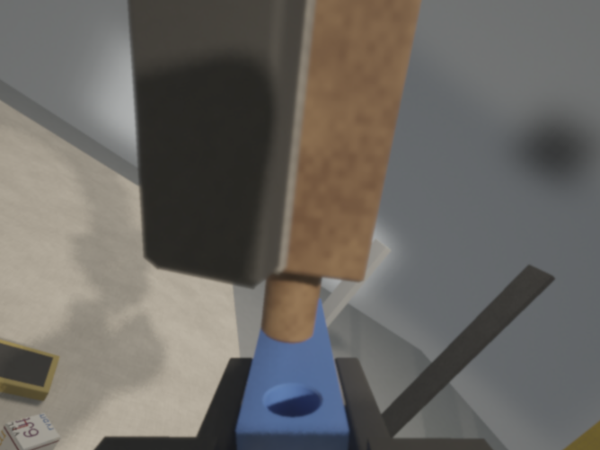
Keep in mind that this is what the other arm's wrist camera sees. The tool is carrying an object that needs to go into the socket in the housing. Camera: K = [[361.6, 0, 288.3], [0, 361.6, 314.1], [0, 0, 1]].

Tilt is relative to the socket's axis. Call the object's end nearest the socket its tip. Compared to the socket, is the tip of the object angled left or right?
Left.

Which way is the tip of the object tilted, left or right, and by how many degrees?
Left, 8 degrees
